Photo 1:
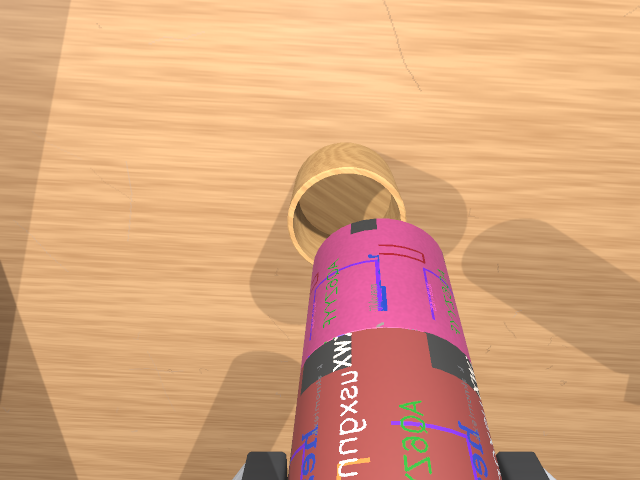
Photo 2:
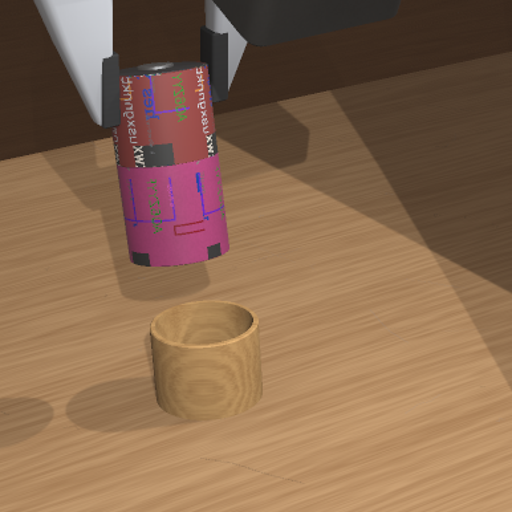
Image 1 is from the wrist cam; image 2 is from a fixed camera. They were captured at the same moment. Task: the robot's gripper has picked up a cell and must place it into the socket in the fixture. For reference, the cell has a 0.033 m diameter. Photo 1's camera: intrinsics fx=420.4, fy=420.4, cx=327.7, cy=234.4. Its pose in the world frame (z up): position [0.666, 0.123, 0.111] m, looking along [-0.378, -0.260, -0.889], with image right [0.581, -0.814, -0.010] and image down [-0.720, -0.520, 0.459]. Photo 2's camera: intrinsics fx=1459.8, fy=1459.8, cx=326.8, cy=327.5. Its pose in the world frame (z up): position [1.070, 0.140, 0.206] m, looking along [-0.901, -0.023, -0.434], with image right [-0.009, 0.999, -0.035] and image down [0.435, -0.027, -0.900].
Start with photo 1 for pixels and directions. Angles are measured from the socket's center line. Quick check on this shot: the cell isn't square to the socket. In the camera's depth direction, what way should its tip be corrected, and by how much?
Away from the camera, 9°
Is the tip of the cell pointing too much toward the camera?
Yes
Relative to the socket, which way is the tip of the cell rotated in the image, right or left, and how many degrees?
Right, 4 degrees
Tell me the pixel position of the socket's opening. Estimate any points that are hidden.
(346, 224)
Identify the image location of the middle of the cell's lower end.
(378, 271)
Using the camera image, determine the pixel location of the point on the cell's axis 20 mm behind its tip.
(382, 333)
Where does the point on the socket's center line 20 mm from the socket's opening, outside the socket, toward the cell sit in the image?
(348, 257)
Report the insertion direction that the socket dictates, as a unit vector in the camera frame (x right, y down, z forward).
[0.01, -0.46, 0.89]
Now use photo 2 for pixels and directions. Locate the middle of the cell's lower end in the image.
(180, 254)
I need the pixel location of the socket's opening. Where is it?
(204, 322)
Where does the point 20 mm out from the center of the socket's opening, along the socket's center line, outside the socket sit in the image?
(199, 268)
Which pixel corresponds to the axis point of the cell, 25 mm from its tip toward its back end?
(170, 179)
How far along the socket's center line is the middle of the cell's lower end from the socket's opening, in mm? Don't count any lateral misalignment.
27.1 mm
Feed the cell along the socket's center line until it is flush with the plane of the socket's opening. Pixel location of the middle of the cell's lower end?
(186, 328)
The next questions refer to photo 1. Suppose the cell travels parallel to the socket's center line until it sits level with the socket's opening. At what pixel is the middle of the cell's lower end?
(369, 224)
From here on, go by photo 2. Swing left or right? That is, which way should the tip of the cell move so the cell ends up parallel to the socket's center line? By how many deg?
left, 3°
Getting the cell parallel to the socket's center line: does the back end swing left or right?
right
